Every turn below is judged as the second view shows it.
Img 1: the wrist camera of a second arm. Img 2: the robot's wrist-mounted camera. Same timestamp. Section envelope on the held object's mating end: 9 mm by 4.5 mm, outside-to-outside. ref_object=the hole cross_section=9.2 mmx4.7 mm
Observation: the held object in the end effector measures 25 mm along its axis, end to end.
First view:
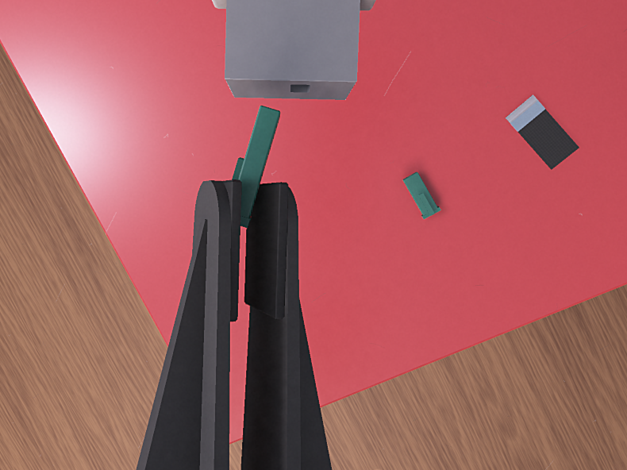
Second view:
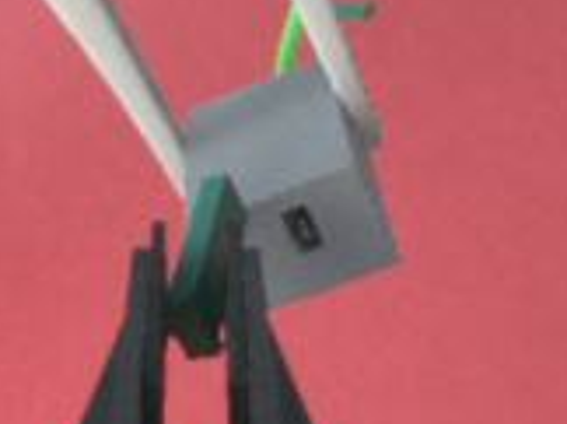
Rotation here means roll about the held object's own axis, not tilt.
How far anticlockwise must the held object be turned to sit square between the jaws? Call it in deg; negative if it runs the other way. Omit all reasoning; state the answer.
-24
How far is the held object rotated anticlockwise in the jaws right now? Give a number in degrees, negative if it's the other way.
24
